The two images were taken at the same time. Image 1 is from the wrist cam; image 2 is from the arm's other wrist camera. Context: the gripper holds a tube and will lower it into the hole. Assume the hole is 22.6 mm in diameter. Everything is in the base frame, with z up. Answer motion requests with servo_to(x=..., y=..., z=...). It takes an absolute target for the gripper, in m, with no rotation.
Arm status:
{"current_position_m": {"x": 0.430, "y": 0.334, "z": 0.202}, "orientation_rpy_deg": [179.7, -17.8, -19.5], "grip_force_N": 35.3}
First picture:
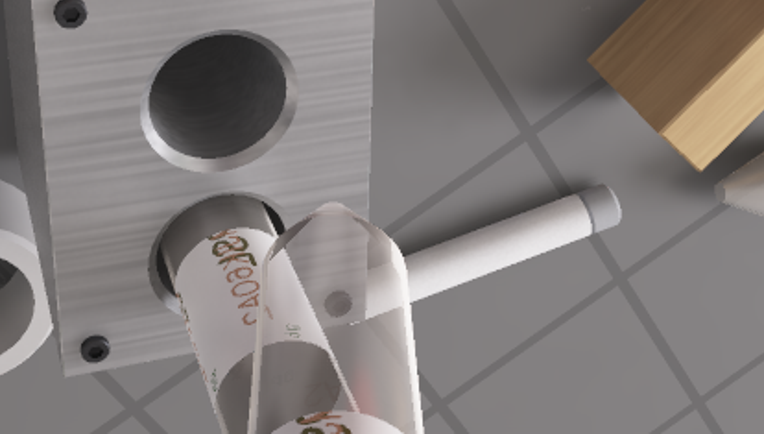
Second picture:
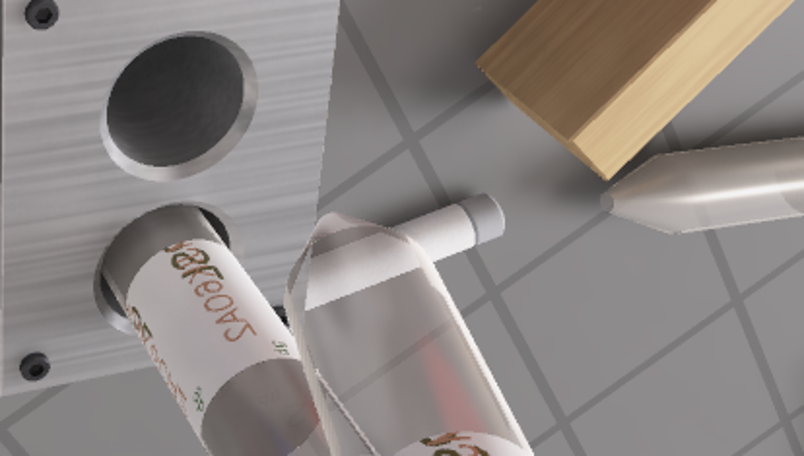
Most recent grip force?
35.3 N
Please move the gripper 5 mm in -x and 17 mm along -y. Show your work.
Now at {"x": 0.430, "y": 0.334, "z": 0.202}
Move by {"x": -0.005, "y": -0.017, "z": 0.000}
x: 0.430 - 0.005 = 0.425
y: 0.334 - 0.017 = 0.317
z: 0.202 + 0.000 = 0.202
Final answer: servo_to(x=0.425, y=0.317, z=0.202)
